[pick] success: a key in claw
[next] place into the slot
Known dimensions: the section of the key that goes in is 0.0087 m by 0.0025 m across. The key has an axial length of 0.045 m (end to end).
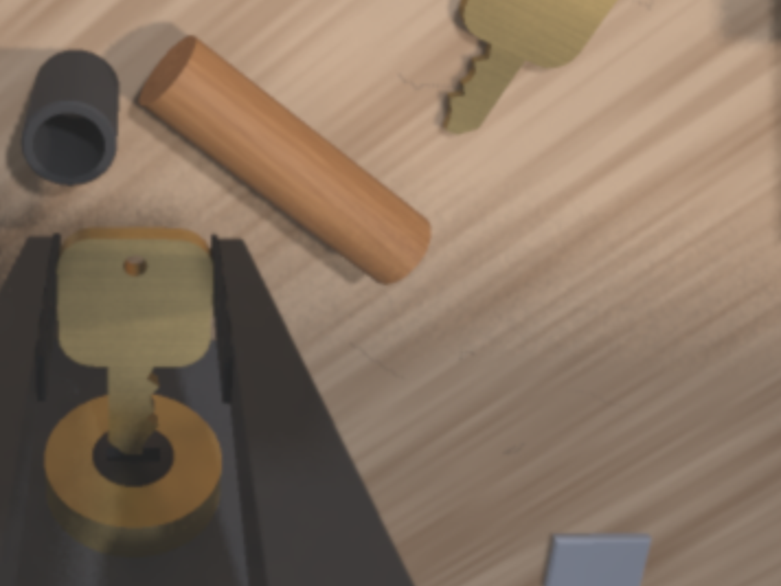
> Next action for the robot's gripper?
It's lined up and straight, so push it straight in.
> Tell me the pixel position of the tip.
(133, 449)
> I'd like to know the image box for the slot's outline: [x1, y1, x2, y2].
[106, 447, 160, 462]
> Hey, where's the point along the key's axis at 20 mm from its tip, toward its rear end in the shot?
(134, 358)
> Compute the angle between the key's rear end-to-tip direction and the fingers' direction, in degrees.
90
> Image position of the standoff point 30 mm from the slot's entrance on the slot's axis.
(134, 315)
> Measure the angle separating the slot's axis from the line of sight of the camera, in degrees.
45
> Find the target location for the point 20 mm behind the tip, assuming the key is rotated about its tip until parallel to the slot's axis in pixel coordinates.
(134, 358)
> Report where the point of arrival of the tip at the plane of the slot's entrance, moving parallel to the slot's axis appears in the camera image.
(133, 454)
